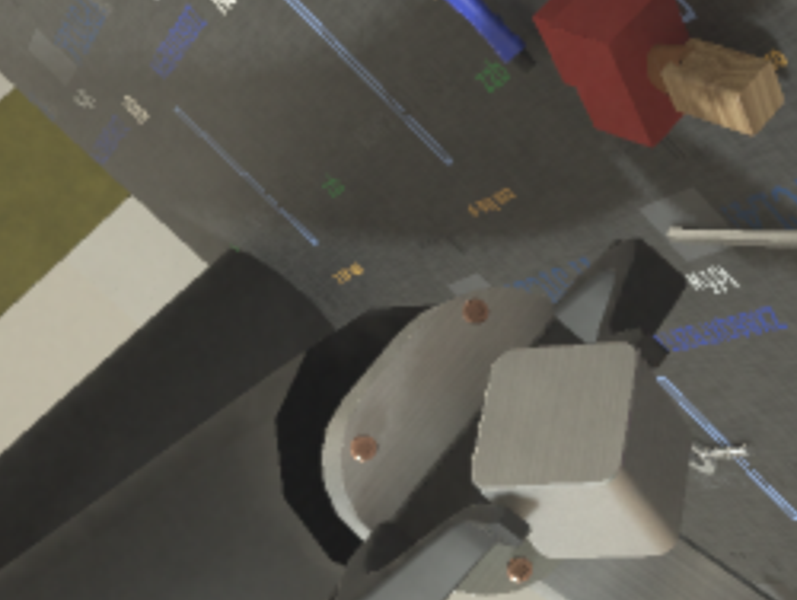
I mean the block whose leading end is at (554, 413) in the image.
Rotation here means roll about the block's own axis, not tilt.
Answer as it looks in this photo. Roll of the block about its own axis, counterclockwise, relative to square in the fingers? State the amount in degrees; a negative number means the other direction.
31

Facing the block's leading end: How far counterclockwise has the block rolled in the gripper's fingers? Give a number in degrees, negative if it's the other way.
31

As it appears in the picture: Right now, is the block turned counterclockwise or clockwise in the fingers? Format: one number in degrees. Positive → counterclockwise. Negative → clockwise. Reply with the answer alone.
31

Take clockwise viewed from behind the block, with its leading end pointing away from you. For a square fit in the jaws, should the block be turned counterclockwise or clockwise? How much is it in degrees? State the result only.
Counterclockwise, 31°
